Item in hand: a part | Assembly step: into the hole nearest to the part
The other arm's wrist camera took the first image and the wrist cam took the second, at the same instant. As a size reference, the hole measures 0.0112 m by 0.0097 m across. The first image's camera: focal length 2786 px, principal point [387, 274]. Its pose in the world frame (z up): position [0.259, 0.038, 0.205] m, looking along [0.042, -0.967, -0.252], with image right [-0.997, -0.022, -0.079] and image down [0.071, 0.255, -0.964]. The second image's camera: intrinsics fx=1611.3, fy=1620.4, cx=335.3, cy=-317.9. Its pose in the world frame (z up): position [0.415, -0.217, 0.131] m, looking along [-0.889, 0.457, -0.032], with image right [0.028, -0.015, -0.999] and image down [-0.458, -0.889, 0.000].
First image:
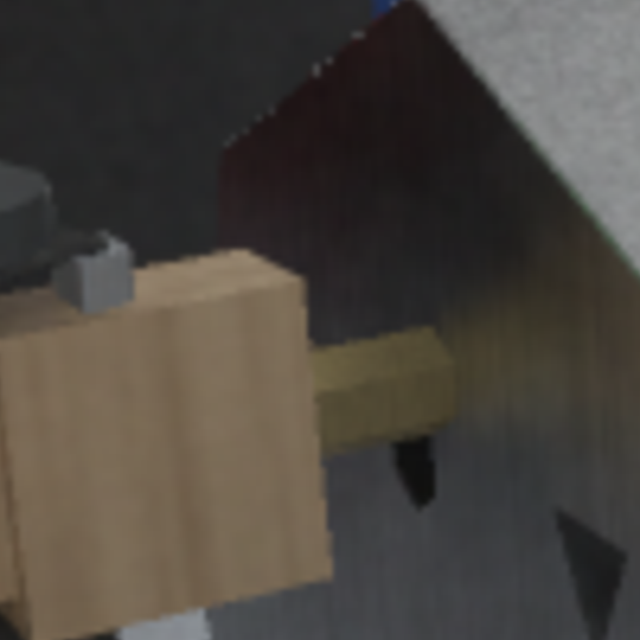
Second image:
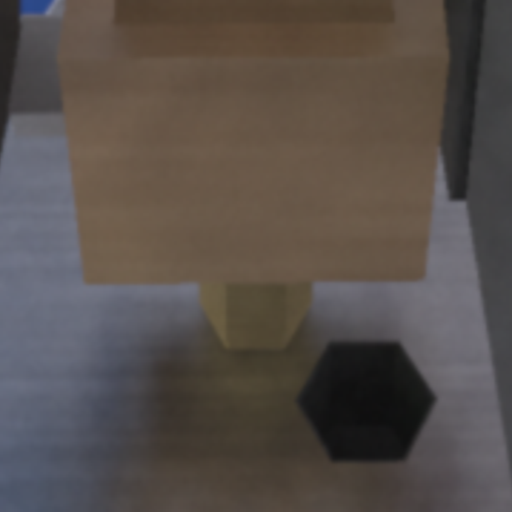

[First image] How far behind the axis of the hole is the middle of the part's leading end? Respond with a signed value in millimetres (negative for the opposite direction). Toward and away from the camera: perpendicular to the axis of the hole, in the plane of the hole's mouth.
-11
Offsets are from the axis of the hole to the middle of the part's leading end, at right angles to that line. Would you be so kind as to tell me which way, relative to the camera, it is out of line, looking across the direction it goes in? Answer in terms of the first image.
Toward the camera
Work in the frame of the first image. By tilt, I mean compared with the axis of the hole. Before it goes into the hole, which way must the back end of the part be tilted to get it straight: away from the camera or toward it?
The back end must be tilted 2° away from the camera.
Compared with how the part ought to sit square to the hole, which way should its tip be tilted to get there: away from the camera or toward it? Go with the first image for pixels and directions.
Toward it
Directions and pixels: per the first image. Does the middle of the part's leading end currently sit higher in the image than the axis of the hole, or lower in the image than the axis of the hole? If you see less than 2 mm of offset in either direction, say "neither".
Higher
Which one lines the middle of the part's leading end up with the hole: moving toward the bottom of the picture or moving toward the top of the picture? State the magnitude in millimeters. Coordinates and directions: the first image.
6 mm down
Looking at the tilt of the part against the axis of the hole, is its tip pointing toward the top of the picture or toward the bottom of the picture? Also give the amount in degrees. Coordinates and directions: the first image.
1° up
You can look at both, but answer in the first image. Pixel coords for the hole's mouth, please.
[412, 452]
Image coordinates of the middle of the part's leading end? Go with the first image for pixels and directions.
[437, 378]
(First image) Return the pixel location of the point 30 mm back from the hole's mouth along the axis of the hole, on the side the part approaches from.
[103, 515]
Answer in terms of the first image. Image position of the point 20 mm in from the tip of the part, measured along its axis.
[228, 423]
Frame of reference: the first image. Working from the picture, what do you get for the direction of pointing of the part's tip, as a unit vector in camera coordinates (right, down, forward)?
[0.91, -0.18, 0.37]
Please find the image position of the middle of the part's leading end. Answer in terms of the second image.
[256, 305]
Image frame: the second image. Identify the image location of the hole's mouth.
[366, 399]
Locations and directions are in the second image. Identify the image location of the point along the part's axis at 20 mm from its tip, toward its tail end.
[255, 164]
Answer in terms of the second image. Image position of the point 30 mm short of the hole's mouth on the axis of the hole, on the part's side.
[379, 193]
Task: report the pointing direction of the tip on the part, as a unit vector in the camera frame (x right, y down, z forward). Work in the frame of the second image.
[-0.03, 0.79, 0.61]
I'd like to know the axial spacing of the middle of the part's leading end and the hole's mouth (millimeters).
0
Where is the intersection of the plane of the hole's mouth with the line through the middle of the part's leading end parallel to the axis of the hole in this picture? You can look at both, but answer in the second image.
[256, 307]
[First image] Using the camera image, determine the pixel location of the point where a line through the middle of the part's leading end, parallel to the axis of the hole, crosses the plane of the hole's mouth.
[440, 378]
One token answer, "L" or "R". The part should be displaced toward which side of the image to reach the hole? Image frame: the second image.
R
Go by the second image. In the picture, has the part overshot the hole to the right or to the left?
It has overshot to the left.
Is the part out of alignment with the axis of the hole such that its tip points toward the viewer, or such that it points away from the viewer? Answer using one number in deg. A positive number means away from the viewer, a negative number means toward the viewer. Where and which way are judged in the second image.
-2
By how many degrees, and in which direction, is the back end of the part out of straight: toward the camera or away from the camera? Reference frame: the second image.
2°, away from the camera
